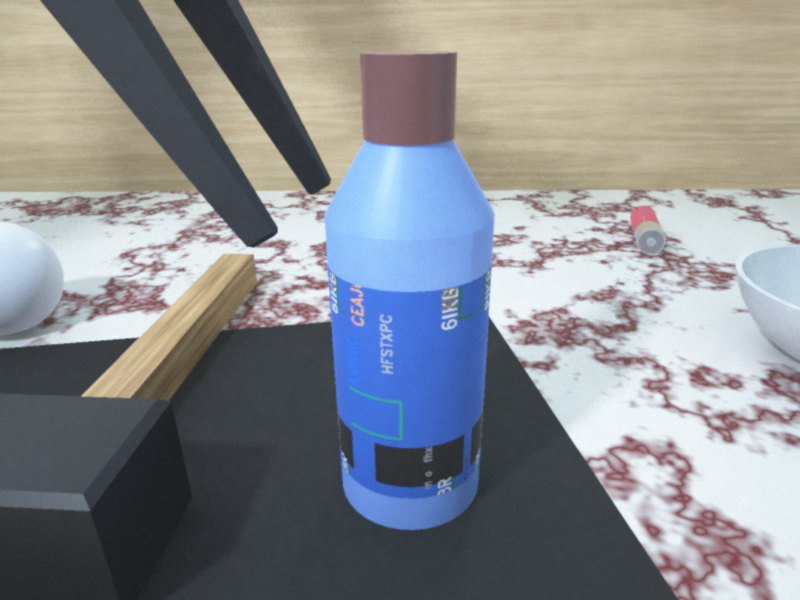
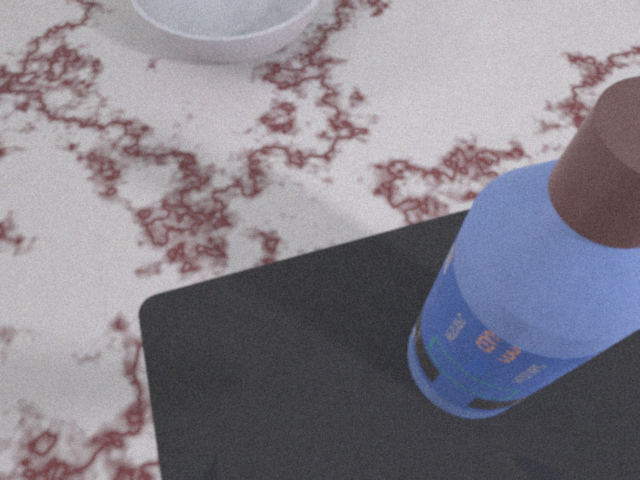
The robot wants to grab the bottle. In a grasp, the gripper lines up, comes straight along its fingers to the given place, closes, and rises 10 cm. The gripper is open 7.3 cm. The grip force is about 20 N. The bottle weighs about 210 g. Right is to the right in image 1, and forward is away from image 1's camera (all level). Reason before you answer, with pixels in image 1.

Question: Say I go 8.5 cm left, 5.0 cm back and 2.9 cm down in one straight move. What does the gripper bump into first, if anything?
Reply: Path of the gripper's tip: [297, 211] to [61, 324]
Height above the table: 9.2 cm to 6.3 cm
Nothing is in the way.
Answer: Nothing
